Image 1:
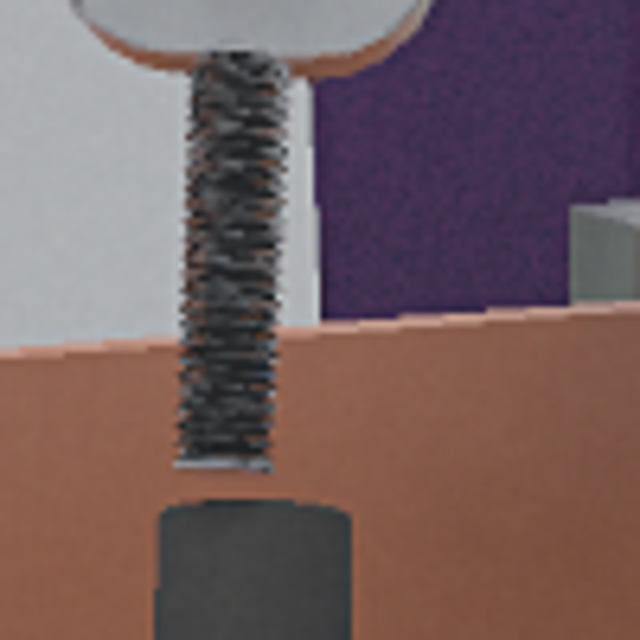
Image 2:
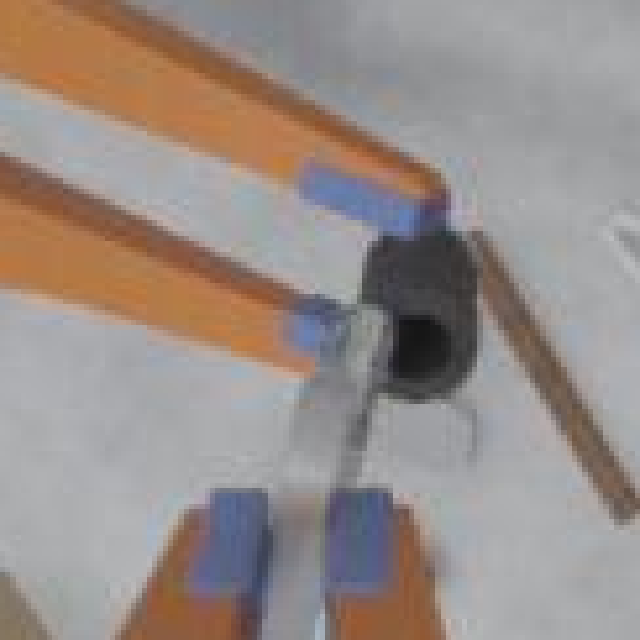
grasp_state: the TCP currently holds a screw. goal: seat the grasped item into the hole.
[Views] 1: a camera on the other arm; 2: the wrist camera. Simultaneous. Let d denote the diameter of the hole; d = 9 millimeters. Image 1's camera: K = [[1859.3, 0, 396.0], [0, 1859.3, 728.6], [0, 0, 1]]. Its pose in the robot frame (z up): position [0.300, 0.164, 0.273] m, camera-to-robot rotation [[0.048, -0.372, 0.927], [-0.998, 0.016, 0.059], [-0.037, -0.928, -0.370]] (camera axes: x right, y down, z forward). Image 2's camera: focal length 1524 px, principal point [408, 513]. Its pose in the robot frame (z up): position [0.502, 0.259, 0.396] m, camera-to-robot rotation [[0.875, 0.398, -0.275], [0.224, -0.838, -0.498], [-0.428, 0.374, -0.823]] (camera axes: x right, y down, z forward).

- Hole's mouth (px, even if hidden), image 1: [254, 514]
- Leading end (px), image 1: [224, 472]
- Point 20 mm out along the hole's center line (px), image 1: [255, 266]
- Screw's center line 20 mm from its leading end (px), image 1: [234, 208]
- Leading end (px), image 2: [362, 332]
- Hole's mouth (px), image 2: [415, 347]
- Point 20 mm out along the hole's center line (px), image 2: [409, 423]
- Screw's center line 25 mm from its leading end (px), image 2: [332, 435]
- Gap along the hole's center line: 2.1 mm
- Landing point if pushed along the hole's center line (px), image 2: [363, 324]
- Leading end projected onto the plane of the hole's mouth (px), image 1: [223, 500]

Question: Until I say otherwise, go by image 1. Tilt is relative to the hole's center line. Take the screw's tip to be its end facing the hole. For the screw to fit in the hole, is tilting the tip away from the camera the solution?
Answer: No

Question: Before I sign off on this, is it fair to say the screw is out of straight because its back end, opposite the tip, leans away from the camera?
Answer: No

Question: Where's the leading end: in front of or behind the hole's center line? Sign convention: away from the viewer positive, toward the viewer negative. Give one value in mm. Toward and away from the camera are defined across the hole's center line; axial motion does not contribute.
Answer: -6.5

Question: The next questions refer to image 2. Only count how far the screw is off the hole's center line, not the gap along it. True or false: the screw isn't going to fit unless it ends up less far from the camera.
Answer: False

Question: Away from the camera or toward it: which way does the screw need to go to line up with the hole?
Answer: away

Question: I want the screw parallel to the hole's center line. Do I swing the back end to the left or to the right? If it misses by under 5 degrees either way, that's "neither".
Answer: neither
